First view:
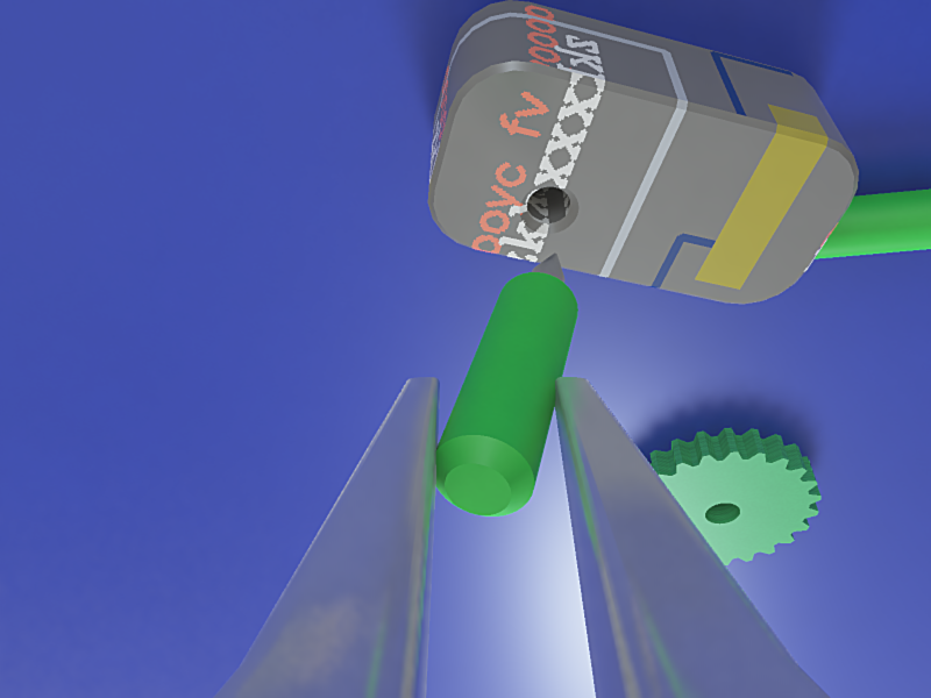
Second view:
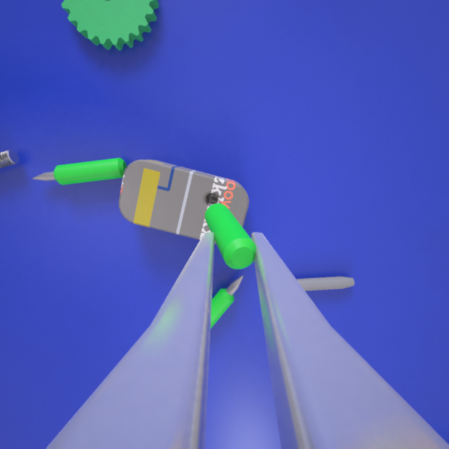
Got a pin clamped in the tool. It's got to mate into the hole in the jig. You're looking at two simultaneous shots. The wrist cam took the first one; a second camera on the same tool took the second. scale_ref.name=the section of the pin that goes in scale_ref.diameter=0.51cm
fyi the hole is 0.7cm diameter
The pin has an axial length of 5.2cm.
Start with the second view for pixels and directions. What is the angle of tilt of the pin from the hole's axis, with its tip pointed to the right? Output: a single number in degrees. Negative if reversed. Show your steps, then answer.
Tip at (210,204)
50 mm back along its center line: (240,253)
If it were straight, that would be at (204,229)
The difference has a component of 35.9 px to the right
At about 3.27 px/mm, that's 35.9 / 3.27 = 11.0 mm
Its tail end leans asin(11.0 / 50) = 13° that way, so its tip points to the left
Final answer: -13
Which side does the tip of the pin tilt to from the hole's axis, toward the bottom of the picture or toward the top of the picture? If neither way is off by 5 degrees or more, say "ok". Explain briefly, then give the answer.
Tip at (210,204)
50 mm back along its center line: (240,253)
If it were straight, that would be at (204,229)
The difference has a component of 25.9 px toward the bottom of the picture
At about 3.15 px/mm, that's 25.9 / 3.15 = 8.2 mm
Its tail end leans asin(8.2 / 50) = 9° that way, so its tip points toward the top of the picture
Final answer: up
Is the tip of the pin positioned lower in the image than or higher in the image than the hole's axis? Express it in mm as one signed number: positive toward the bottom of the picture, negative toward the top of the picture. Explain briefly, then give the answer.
Tip at (210,204), hole at (211,199)
Gap along the axis ≈ 12.6 mm
Pushed straight in, it lands at (211,200)
Its miss has a component of 0.8 px toward the bottom of the picture
Scale that way ≈ 1.94 px/mm
Offset = 0.8 / 1.94 = 0.4 mm
Final answer: 0.4
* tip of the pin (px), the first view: (555,255)
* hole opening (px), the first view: (549,209)
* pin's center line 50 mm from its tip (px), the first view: (482,474)
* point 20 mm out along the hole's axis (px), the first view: (557,289)
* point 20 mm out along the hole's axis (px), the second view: (210,205)
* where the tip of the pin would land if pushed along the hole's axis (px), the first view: (550,207)
